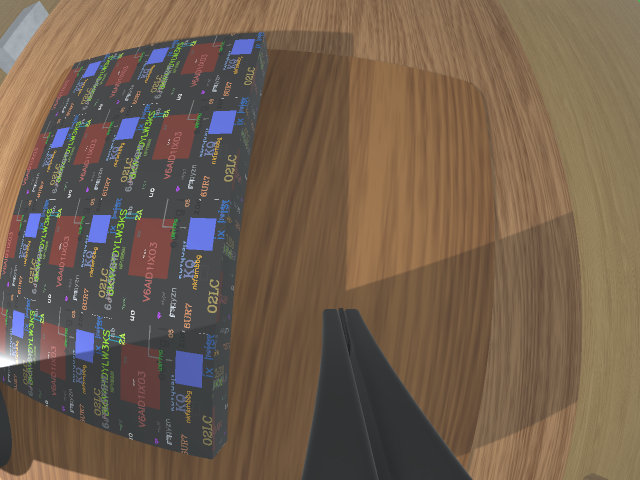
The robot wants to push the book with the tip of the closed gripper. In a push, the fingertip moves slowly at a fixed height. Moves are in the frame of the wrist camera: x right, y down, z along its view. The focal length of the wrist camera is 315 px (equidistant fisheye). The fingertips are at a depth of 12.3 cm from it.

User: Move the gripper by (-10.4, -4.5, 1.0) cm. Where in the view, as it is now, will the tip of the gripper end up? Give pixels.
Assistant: (123, 219)

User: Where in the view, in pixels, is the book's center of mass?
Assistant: (108, 206)

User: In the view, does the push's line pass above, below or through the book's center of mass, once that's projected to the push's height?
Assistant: Through it

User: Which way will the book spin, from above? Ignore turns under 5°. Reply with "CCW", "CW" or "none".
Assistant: none

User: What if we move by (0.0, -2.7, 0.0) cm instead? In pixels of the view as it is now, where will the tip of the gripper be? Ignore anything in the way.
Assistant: (340, 261)
